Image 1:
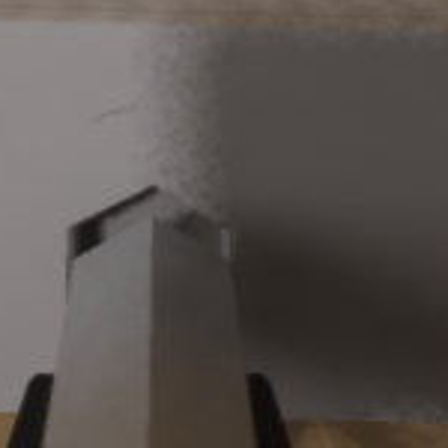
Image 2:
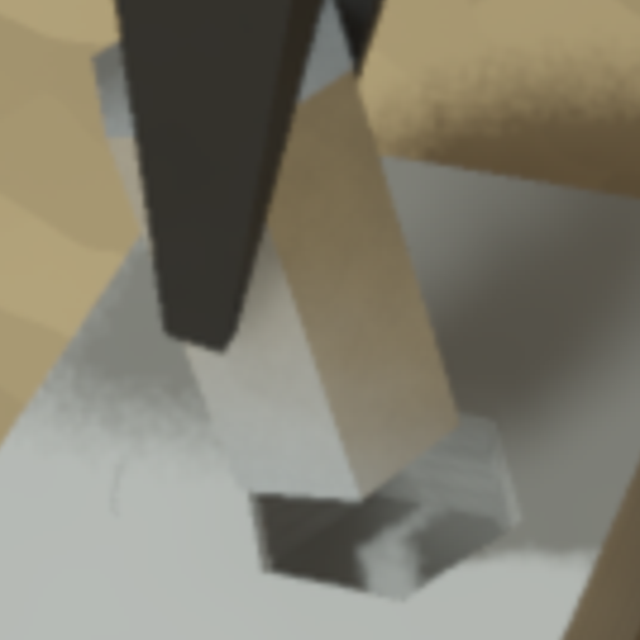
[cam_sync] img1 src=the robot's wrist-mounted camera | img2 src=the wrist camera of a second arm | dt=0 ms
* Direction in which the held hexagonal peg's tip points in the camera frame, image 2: [0.14, 0.75, 0.65]
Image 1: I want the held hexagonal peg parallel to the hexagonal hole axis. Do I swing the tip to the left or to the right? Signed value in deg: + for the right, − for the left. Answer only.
-0.5
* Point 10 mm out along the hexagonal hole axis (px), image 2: x=367, y=403
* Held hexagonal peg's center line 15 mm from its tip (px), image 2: x=290, y=269
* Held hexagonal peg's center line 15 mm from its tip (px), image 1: x=150, y=405
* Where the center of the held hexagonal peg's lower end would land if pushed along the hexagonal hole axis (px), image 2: x=351, y=487
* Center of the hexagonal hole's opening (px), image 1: x=150, y=275
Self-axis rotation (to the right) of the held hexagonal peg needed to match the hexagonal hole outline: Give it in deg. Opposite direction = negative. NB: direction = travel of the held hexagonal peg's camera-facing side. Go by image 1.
1.5
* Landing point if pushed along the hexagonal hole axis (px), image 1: x=152, y=255
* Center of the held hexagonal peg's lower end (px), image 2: x=339, y=415
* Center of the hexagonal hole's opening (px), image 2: x=381, y=494
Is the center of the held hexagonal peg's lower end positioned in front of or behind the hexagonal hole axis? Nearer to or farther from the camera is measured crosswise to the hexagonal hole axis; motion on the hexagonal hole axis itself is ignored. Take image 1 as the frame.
In front
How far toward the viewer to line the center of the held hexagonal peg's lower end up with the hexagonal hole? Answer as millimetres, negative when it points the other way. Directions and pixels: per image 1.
-3
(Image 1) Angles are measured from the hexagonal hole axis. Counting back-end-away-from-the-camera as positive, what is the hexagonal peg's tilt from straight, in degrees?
-7.4 degrees
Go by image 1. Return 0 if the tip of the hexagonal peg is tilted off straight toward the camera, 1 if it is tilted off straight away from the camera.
1
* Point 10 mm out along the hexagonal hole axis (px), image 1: x=150, y=341
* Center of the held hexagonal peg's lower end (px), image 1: x=151, y=305
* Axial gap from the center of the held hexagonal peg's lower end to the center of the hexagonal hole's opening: 8 mm
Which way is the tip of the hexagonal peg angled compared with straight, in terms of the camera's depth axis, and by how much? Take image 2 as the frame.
Toward the camera, 2.8°
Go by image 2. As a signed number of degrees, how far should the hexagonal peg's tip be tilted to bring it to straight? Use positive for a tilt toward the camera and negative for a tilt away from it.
-2.8°
